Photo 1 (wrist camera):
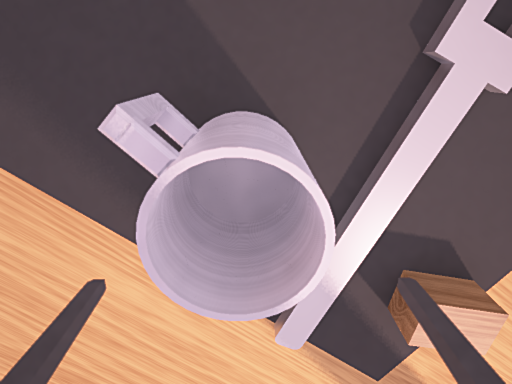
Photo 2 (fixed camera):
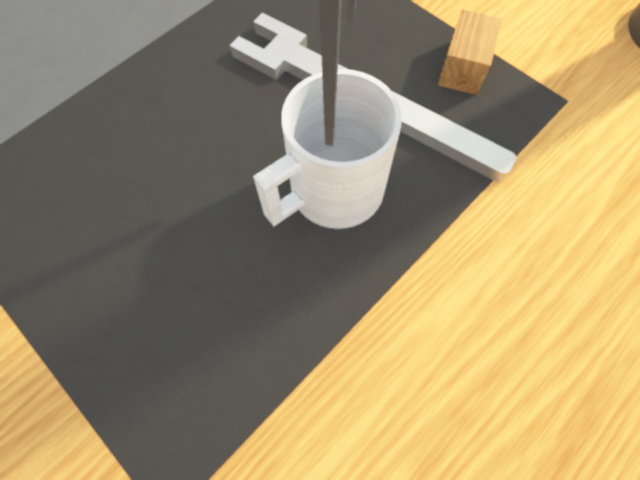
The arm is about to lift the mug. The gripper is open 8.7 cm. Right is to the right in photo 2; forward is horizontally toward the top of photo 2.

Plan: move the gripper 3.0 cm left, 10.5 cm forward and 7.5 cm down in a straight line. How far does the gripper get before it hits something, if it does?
About 7.3 cm
